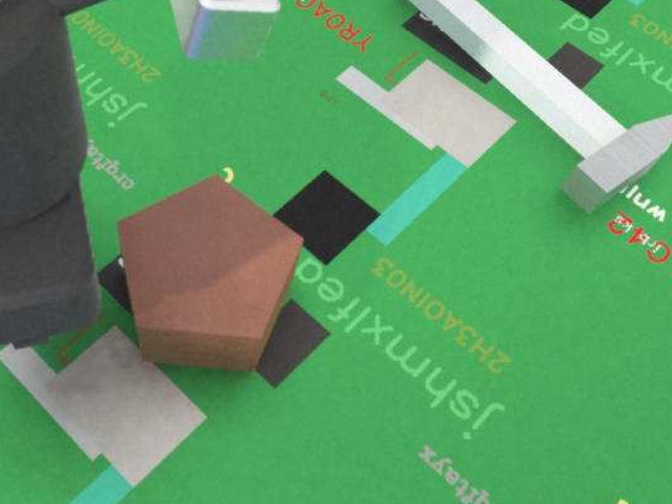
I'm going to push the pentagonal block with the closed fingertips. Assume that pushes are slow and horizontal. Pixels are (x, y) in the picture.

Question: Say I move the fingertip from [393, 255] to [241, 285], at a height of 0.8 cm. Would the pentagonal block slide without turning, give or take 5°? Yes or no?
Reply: Yes
